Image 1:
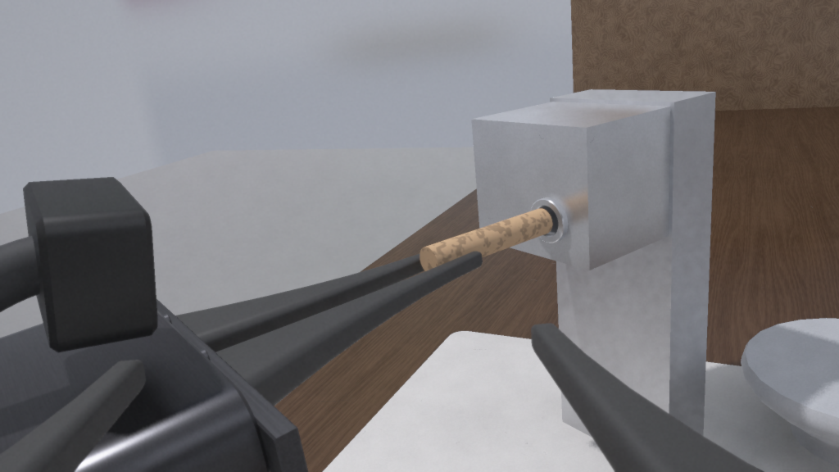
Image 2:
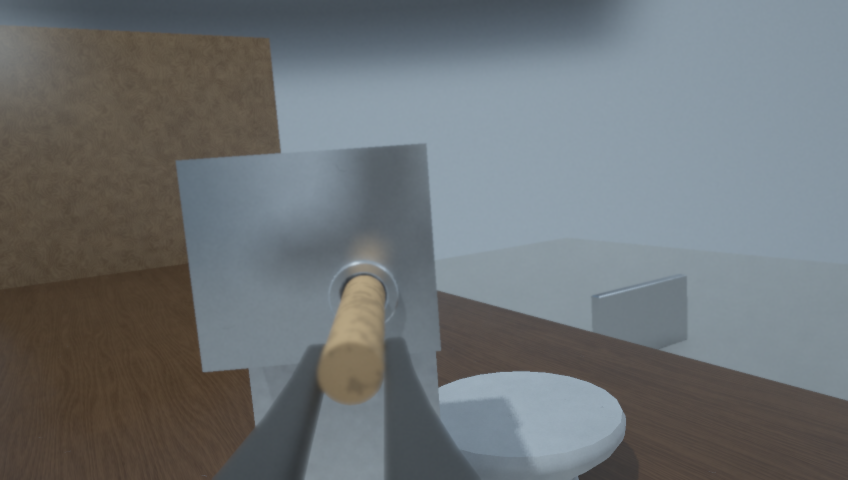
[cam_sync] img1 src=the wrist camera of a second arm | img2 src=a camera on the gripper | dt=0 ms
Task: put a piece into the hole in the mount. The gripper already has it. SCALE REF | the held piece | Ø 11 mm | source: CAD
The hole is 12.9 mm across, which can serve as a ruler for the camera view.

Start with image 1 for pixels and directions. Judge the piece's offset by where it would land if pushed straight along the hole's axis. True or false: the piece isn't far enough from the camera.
True

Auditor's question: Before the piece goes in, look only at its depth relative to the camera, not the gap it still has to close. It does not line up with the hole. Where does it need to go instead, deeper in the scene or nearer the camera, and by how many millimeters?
Deeper in the scene, 0.6 mm

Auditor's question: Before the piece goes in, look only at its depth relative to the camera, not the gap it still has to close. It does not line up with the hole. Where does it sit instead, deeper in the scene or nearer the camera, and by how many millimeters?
Nearer the camera, 0.6 mm
